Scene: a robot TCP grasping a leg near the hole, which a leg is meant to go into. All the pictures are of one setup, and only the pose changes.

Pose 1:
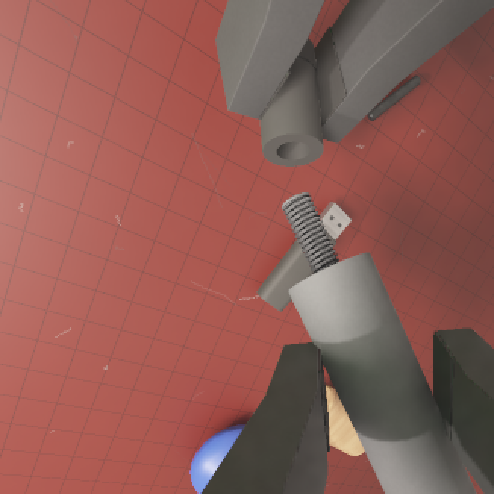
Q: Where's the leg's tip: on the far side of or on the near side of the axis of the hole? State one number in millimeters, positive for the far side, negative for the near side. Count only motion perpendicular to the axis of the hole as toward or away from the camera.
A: -11.8
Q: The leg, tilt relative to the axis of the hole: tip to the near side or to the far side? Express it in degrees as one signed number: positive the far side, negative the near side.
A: -6
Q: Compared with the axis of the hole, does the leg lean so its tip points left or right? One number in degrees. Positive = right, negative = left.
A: -20
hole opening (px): [293, 151]
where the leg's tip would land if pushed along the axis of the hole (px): [288, 126]

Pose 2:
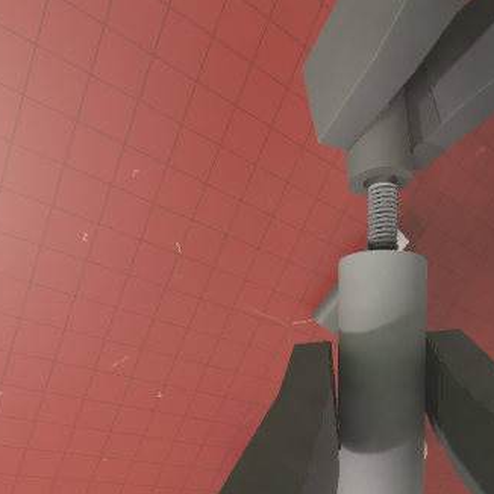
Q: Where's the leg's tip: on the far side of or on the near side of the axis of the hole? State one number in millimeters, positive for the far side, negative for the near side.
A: -1.3
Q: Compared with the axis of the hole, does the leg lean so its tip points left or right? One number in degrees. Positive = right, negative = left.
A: 6
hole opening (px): [380, 182]
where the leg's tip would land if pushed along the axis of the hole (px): [382, 180]

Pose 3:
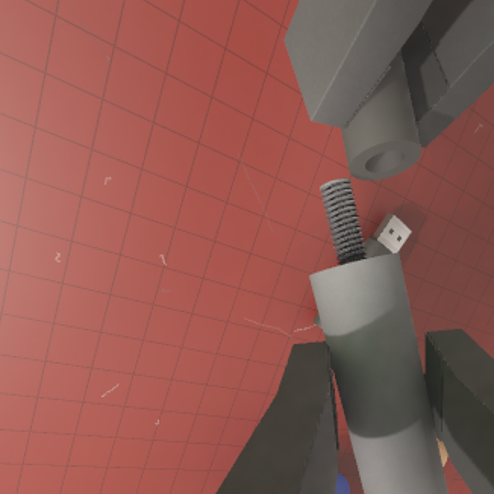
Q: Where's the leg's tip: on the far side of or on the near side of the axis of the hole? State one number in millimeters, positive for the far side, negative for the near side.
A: 2.4
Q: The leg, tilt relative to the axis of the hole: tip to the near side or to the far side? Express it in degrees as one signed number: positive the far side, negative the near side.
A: -12
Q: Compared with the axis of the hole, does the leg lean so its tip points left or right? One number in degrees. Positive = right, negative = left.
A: -1
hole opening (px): [384, 161]
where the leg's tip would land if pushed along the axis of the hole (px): [334, 180]

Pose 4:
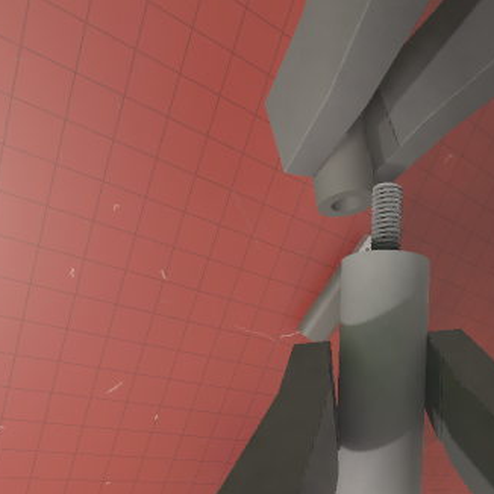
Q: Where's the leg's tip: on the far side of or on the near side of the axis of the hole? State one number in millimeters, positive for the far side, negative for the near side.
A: -6.2
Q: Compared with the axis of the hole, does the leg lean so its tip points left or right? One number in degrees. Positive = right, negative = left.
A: 12
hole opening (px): [347, 204]
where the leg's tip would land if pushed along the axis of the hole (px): [387, 185]

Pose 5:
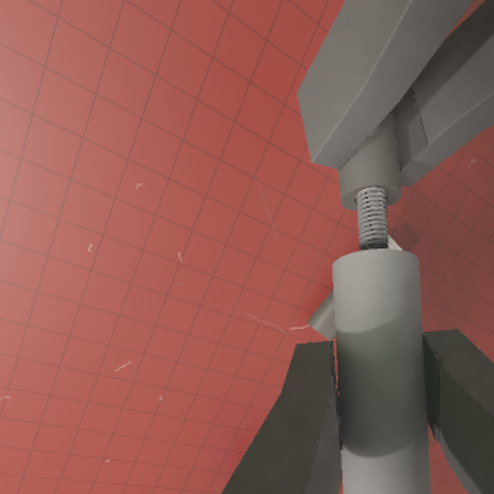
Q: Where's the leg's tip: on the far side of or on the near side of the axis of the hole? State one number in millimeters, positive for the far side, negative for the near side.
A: -4.3
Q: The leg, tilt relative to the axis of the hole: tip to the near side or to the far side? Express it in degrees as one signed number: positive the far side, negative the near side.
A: 4
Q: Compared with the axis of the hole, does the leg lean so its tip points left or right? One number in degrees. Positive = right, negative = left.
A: 2
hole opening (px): [371, 199]
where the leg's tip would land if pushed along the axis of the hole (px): [371, 192]

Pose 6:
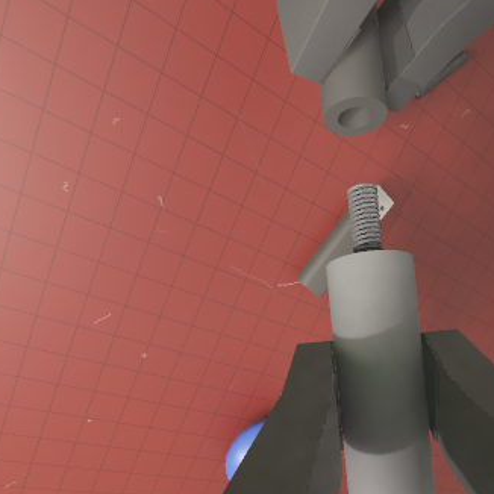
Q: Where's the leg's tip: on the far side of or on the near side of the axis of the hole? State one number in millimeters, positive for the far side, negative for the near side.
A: 0.0
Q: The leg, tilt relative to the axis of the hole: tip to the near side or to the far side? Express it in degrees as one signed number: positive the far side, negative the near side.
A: 0
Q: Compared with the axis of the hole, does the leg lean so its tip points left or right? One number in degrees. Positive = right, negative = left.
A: 0
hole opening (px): [355, 118]
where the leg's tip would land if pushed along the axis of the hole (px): [355, 118]

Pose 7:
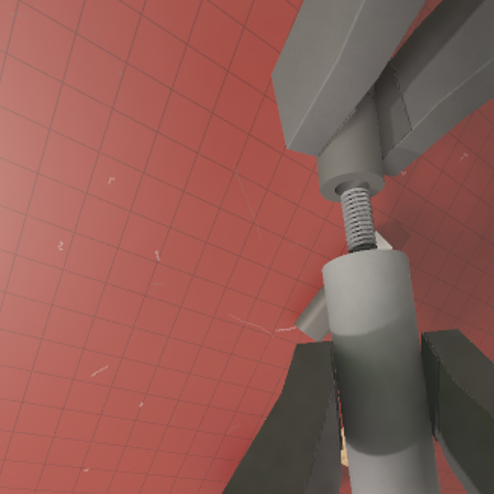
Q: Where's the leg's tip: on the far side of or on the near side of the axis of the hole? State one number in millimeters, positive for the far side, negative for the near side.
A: 3.1
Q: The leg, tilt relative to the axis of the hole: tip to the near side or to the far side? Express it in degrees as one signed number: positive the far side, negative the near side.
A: 2
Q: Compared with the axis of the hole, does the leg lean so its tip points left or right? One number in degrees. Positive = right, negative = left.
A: -2
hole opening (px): [352, 188]
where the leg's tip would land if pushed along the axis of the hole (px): [354, 193]

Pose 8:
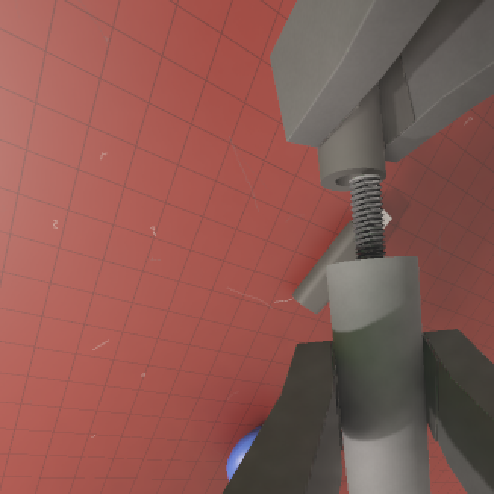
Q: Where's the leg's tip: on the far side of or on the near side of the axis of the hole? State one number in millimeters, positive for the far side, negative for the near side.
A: -7.1
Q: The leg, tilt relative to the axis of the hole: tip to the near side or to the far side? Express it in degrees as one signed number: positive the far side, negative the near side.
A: -4
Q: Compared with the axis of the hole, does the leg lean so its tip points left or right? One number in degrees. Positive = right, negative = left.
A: 0
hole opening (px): [353, 180]
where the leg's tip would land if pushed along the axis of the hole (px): [364, 168]
